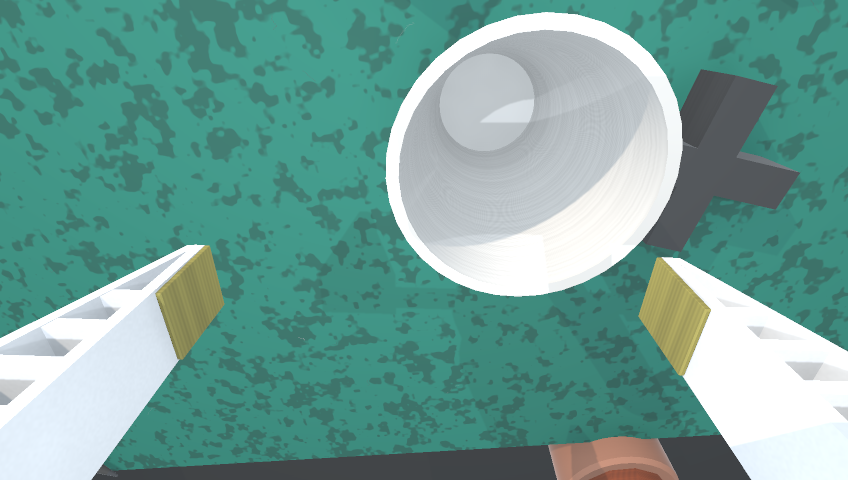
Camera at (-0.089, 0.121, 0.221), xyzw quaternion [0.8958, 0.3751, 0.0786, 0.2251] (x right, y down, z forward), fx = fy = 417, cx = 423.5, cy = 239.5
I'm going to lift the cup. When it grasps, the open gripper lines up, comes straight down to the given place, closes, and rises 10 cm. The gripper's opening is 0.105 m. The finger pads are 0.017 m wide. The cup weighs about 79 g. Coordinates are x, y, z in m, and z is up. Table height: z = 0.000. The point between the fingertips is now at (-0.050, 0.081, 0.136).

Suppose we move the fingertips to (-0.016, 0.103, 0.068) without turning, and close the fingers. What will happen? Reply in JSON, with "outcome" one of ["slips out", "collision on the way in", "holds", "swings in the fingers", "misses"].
{"outcome": "slips out"}
